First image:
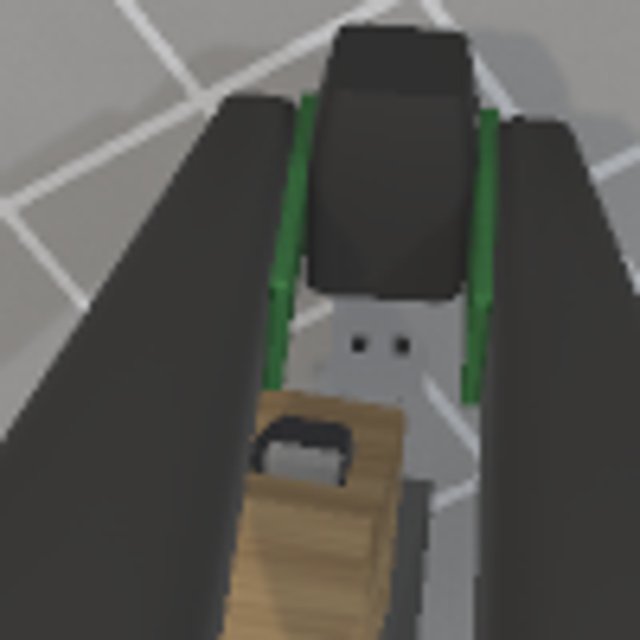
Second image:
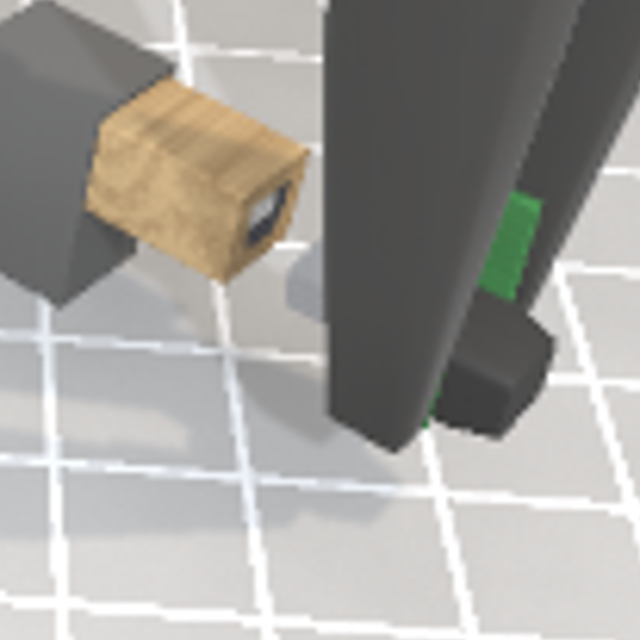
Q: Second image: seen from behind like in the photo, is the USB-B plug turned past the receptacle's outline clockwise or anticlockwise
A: anticlockwise
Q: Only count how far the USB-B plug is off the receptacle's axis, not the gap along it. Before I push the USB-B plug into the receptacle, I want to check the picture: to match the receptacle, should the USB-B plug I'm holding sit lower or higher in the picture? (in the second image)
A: higher
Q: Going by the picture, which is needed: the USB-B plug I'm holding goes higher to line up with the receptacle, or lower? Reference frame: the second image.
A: higher
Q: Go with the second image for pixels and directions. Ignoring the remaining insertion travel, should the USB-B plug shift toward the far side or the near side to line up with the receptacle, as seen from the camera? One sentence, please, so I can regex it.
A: It should shift toward the far side.
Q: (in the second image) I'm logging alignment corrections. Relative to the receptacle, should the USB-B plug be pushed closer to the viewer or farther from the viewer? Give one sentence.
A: It should be pushed farther from the viewer.
